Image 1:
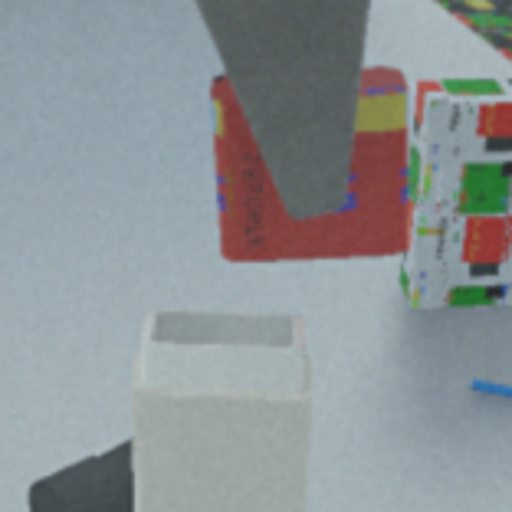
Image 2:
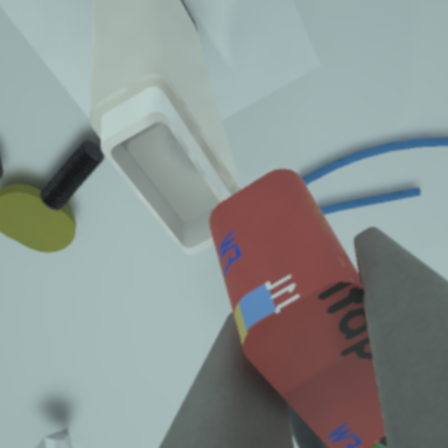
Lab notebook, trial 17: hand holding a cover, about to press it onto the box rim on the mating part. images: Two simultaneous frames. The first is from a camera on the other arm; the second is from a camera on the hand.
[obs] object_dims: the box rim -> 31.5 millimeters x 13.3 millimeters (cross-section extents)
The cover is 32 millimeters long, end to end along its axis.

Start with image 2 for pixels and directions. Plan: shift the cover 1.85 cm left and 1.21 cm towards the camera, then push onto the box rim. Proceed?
No. Swing the cover's tail end 2.5 degrees left and 5.0 degrees away from the camera, pivoting on its leading end. Roll it 2.6 degrees clockwise, as seen from its tail end. Then make that move, and guide it straight on.

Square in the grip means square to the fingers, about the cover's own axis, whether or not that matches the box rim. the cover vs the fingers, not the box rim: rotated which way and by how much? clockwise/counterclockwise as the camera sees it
clockwise, 8.2°

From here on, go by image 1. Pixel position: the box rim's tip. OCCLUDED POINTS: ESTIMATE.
(223, 329)

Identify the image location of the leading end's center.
(313, 241)

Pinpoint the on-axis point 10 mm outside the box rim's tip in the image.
(224, 285)

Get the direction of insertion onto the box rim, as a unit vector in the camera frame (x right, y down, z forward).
[-0.04, 0.85, 0.52]

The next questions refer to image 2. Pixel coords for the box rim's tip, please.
(175, 190)

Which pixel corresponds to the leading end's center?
(291, 256)

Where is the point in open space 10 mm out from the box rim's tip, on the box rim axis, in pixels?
(180, 222)

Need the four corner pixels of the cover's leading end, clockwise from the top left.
(198, 215), (289, 157), (369, 291), (292, 334)

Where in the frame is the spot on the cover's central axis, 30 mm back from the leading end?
(339, 367)

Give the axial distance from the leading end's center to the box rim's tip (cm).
1.27 cm

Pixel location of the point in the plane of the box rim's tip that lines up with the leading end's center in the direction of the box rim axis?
(278, 217)

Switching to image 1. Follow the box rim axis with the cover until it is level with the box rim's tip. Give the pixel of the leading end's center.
(310, 295)

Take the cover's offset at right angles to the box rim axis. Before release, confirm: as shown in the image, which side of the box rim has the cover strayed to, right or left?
Right

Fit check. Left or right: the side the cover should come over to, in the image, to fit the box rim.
Left
